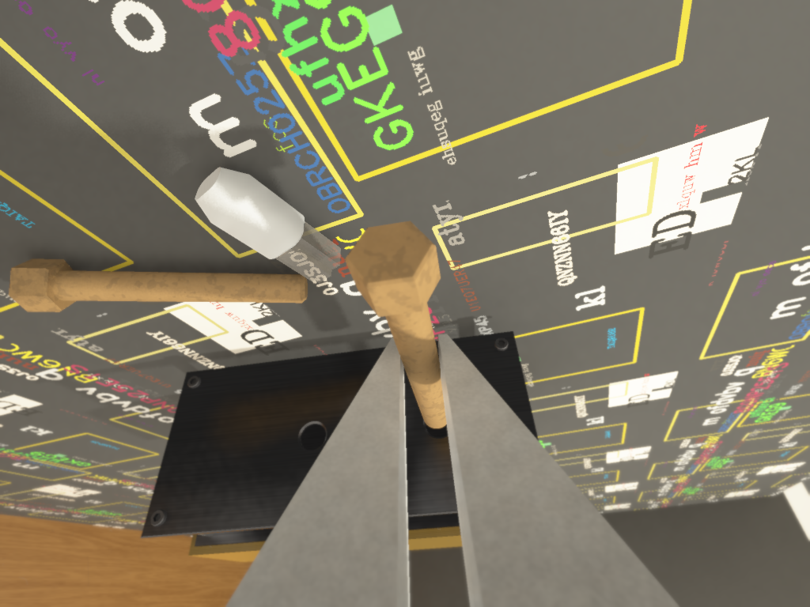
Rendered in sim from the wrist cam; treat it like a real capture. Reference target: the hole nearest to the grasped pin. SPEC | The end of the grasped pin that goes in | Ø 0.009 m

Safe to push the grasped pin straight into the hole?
Yes. It's lined up and straight, so push it straight in.
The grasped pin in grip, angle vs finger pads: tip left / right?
right
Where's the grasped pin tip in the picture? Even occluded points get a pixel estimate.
[437, 416]
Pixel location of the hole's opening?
[438, 422]
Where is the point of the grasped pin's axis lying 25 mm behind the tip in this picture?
[428, 384]
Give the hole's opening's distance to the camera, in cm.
14.7 cm
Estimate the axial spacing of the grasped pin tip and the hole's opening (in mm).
6.3
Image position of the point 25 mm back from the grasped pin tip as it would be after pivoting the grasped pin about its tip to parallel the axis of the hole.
[427, 385]
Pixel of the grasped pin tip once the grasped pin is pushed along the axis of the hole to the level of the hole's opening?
[438, 422]
